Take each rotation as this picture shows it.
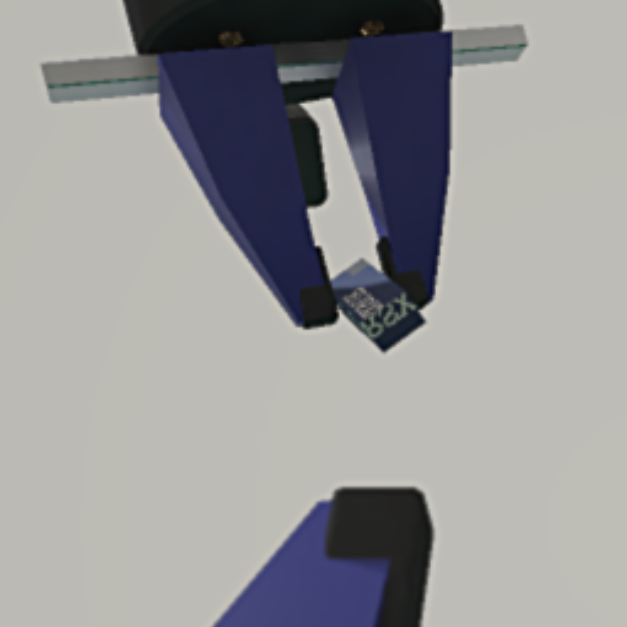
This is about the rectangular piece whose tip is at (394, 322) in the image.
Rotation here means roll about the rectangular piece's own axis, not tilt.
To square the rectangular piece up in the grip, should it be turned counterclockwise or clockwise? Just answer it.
Clockwise

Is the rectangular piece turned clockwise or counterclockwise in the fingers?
Counterclockwise
